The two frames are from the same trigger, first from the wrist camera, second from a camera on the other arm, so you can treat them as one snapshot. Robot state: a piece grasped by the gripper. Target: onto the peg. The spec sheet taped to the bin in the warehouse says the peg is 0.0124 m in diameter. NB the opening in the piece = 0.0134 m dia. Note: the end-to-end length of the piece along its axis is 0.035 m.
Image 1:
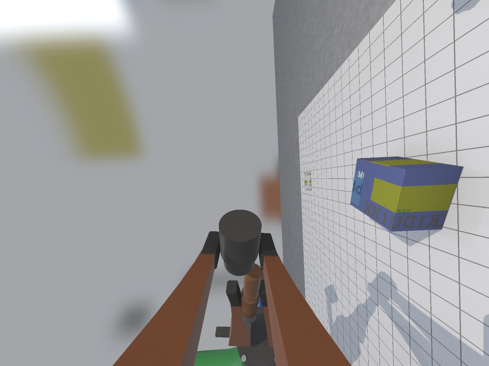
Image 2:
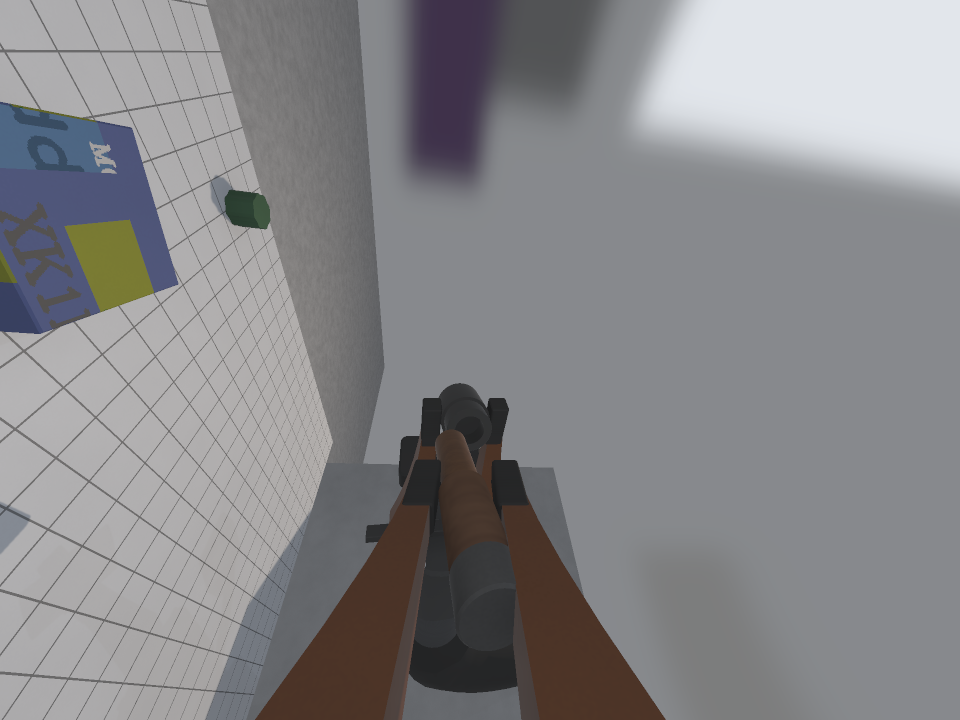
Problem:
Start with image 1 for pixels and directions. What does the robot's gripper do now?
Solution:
Shift the piece 10.2 mm right and 0.9 mm away from the camera. Then guide it straight on.
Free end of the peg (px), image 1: (253, 270)
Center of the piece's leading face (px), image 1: (239, 260)
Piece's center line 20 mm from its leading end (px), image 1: (239, 241)
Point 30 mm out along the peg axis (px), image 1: (256, 243)
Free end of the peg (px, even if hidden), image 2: (450, 442)
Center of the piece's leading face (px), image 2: (469, 430)
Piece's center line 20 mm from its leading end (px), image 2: (462, 413)
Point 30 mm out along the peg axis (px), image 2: (442, 415)
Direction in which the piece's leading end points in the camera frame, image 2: [0.20, 0.21, -0.96]
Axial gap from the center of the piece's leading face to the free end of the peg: 12.0 mm
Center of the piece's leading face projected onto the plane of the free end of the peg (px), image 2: (474, 442)
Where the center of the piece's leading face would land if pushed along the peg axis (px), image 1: (238, 270)

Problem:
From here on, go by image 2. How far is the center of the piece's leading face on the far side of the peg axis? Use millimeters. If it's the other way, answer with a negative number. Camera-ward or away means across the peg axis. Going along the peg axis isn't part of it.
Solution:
3.8
